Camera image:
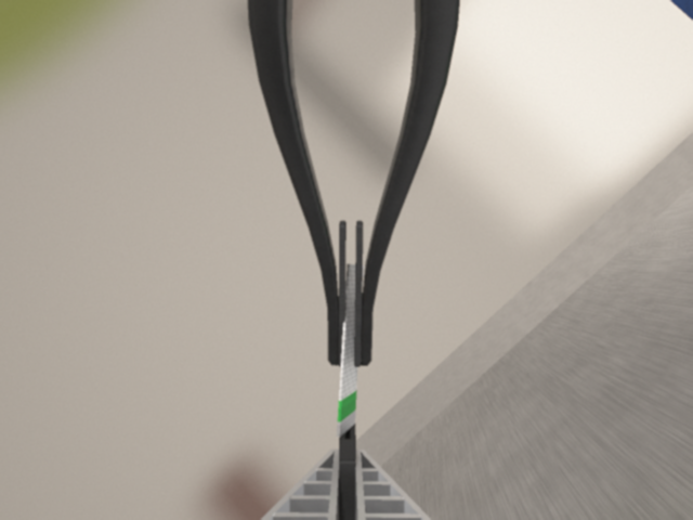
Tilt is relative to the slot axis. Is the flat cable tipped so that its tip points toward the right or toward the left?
Its tip points toward the left.

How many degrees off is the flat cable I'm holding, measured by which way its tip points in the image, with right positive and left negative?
-3°

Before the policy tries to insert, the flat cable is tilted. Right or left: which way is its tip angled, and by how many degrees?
Left, 3 degrees

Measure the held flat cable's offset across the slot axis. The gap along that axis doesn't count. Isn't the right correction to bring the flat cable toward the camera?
No
